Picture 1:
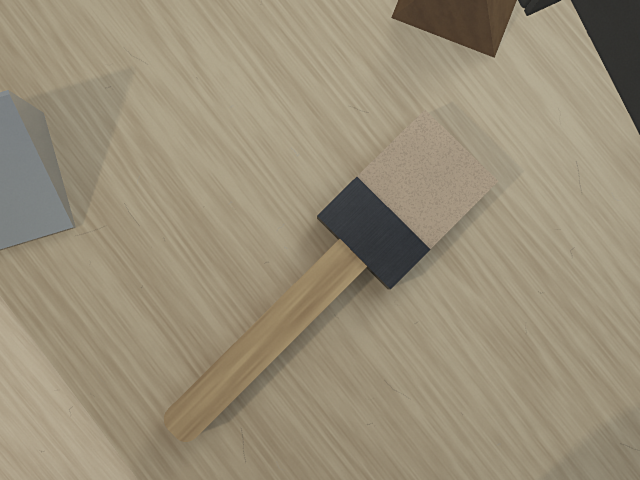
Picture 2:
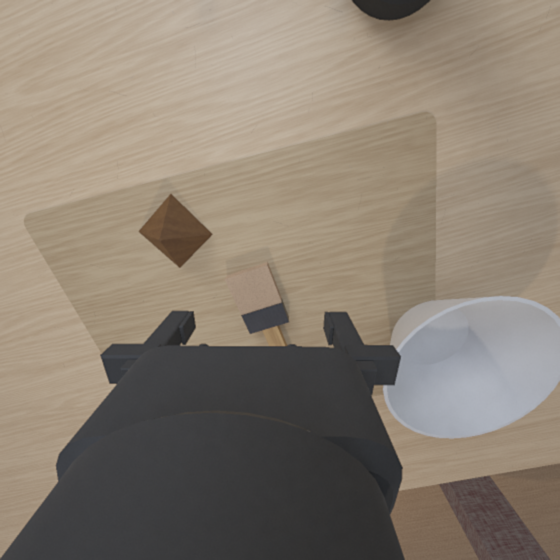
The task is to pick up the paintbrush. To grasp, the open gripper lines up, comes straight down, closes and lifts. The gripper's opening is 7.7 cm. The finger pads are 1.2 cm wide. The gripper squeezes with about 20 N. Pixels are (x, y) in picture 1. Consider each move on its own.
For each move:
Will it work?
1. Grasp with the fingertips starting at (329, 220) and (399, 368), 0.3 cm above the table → No
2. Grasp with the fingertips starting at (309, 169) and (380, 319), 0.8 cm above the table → Yes
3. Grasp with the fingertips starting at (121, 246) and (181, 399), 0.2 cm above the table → No
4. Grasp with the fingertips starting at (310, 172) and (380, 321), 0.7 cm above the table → Yes
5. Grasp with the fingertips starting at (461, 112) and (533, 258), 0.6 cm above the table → No
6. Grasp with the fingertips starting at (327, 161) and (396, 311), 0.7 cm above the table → Yes
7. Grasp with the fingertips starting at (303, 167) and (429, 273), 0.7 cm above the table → Yes
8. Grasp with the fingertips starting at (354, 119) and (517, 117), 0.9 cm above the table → No
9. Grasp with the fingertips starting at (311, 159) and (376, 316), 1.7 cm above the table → No
